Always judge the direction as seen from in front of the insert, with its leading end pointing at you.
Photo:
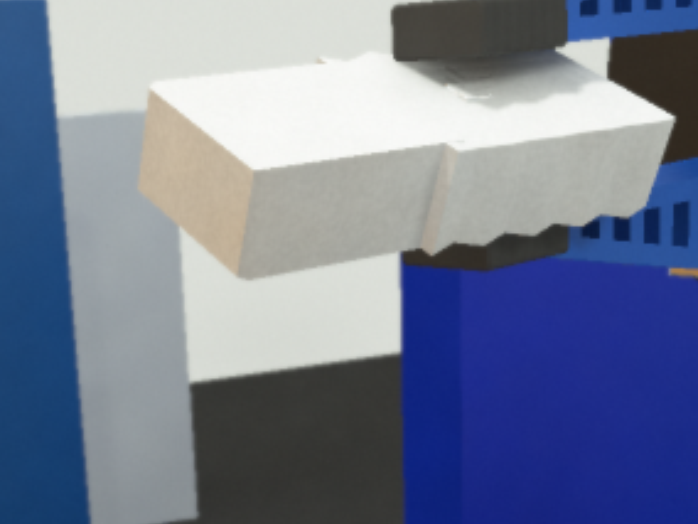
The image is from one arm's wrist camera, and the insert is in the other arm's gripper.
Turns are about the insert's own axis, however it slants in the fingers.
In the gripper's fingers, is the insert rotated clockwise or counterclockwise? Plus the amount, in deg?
Clockwise, 23°
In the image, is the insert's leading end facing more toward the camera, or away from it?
Toward
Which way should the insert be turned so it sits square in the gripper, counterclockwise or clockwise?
Counterclockwise
